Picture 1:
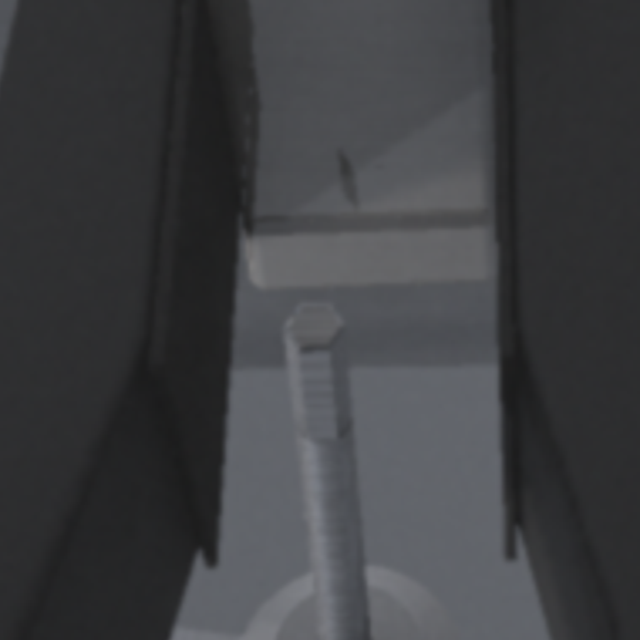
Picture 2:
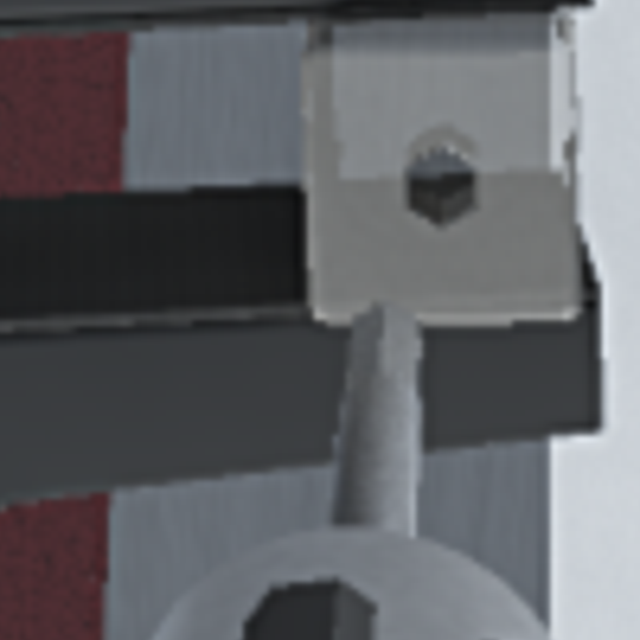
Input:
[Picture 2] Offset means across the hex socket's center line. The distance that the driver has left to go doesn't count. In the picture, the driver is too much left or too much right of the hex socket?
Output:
Too much left

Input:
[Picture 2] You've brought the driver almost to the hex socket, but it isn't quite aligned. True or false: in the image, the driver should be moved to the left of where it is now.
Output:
False

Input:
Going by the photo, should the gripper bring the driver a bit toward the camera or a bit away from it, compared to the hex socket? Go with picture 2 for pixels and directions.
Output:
A bit toward the camera, 4.4 mm.

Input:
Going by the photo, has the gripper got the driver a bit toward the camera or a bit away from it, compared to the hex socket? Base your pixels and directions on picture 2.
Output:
A bit away from the camera, 4.4 mm.
